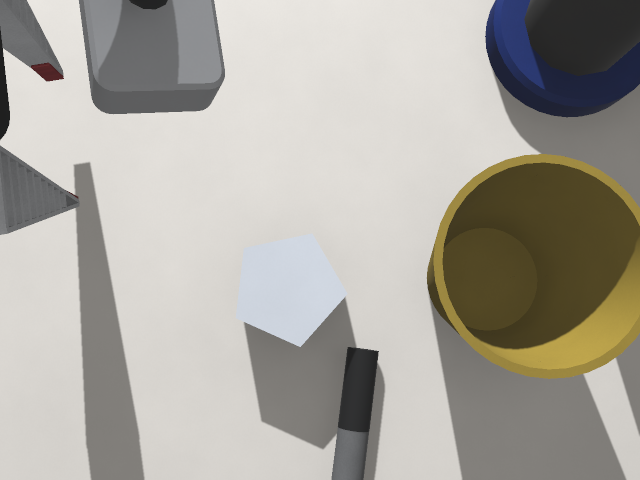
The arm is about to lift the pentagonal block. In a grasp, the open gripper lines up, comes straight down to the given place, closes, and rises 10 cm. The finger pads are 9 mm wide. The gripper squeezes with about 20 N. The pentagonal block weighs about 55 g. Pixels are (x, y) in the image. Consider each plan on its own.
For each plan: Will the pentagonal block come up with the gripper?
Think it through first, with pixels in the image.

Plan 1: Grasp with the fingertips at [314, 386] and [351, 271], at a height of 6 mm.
Way in: clear.
The fingers overlap it by 24 mm from their tips.
They meet a corner or a slope.
That's too steep for friction to hold.
Answer: No

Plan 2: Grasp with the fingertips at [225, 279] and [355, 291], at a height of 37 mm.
Way in: clear.
Between the pads: nothing. They close 7 mm short of it.
Answer: No
